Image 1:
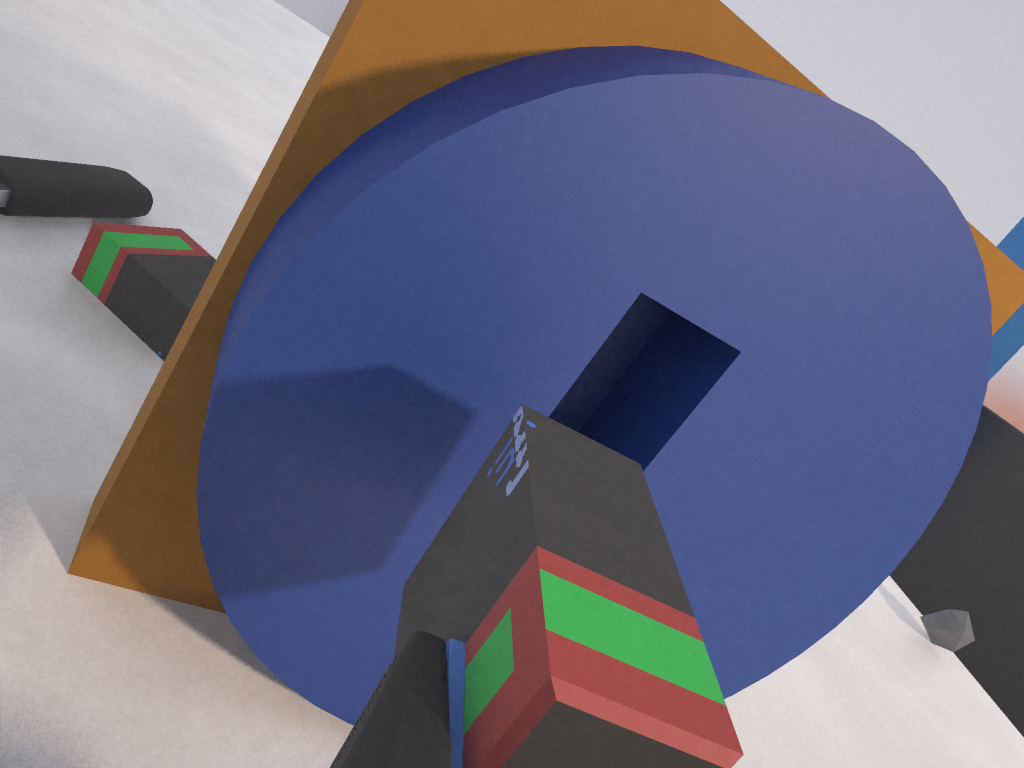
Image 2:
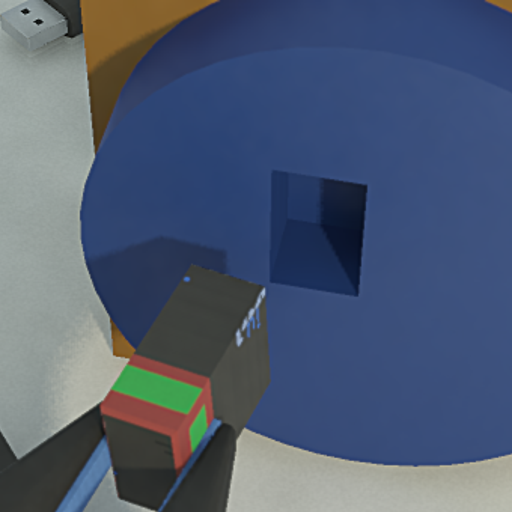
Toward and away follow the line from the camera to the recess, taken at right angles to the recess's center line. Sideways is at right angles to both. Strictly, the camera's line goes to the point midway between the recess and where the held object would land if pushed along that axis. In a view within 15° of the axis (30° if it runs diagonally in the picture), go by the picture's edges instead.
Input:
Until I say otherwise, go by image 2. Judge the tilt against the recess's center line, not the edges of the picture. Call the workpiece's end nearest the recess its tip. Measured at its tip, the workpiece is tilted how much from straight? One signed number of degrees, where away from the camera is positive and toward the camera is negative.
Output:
-3°
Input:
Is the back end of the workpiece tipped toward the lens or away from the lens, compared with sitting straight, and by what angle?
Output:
Away from the lens, 3°
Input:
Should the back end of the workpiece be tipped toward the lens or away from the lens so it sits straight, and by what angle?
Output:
Toward the lens, 3°
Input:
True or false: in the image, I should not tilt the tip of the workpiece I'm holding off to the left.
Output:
False
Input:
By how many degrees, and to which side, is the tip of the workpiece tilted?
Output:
12° to the right
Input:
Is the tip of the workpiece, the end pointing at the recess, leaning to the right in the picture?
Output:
Yes
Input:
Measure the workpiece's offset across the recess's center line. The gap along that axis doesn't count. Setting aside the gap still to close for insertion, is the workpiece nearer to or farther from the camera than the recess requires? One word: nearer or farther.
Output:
farther
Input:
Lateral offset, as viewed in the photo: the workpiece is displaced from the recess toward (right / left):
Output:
Left
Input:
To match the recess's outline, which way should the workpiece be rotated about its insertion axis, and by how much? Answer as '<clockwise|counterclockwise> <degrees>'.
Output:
clockwise 3
